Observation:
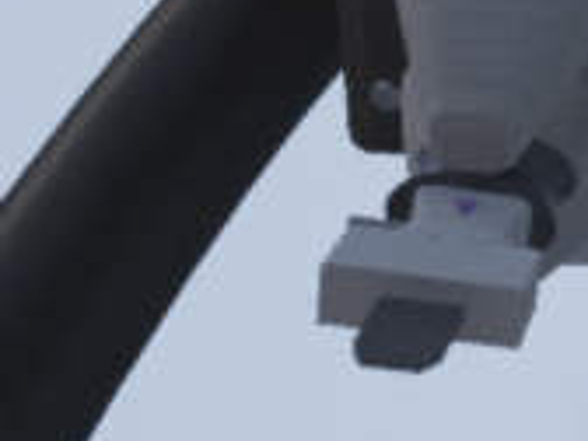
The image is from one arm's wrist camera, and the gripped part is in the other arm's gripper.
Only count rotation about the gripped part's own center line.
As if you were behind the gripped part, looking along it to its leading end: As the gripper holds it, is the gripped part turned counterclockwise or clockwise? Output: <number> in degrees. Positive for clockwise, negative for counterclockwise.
-7
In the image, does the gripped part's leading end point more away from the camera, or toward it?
Toward
